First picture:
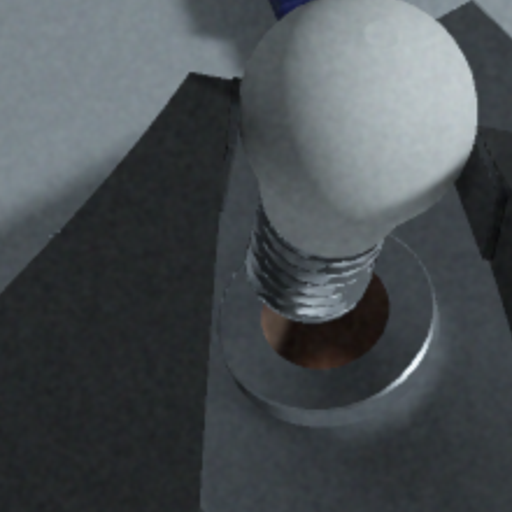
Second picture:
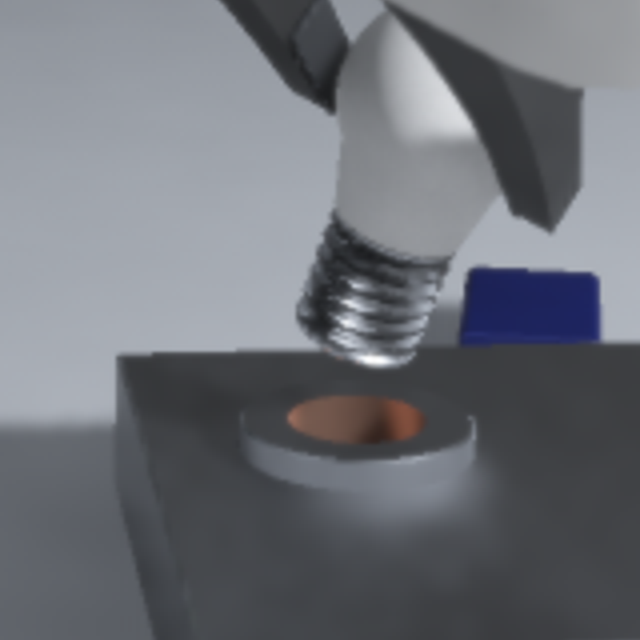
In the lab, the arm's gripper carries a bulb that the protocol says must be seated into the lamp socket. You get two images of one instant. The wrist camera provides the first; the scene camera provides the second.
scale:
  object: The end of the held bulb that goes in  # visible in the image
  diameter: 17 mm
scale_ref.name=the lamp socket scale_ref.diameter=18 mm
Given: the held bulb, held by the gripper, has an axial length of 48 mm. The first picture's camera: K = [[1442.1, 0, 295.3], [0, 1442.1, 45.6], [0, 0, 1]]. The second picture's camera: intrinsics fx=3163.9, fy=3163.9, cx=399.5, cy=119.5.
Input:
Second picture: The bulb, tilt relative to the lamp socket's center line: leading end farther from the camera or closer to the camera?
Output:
farther
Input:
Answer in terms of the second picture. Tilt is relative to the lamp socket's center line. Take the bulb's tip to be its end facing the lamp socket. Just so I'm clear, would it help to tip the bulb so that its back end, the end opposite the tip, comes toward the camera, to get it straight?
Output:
No
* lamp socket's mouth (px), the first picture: [325, 311]
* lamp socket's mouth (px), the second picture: [357, 419]
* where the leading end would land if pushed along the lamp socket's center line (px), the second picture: [350, 420]
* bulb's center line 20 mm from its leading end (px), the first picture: [333, 184]
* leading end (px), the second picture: [353, 334]
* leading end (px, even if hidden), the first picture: [305, 269]
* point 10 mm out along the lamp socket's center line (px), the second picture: [360, 346]
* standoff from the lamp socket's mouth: 11.8 mm
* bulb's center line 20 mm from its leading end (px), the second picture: [405, 202]
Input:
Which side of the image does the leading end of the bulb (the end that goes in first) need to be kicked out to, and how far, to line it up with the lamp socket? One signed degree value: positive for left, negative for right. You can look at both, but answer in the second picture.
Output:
-17.5°
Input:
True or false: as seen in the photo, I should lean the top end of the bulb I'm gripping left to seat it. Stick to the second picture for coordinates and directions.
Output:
True
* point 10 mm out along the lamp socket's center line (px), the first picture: [313, 271]
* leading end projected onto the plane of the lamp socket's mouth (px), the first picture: [320, 316]
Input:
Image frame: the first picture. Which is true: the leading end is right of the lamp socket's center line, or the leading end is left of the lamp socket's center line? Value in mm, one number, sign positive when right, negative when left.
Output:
-0.9
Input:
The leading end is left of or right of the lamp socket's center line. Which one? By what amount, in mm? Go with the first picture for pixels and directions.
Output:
0.9 mm left
